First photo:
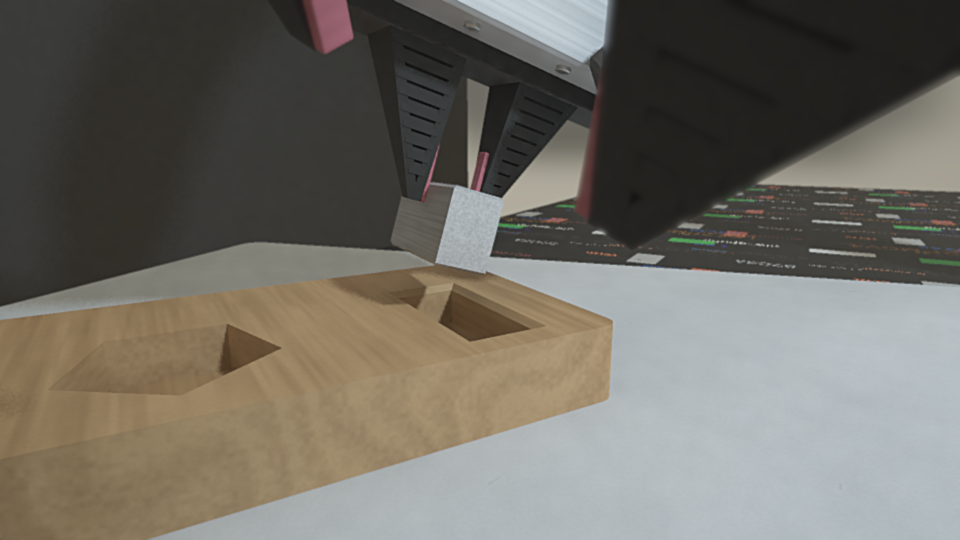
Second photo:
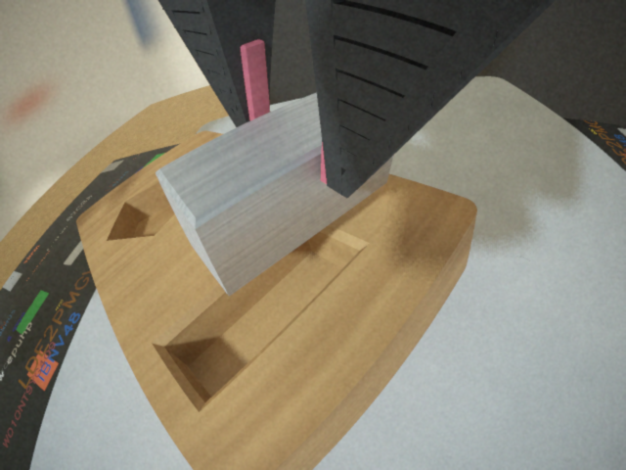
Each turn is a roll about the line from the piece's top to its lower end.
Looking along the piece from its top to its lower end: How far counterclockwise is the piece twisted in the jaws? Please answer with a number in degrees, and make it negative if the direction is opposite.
-7
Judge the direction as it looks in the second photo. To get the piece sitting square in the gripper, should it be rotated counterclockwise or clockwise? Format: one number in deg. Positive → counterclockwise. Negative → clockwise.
7
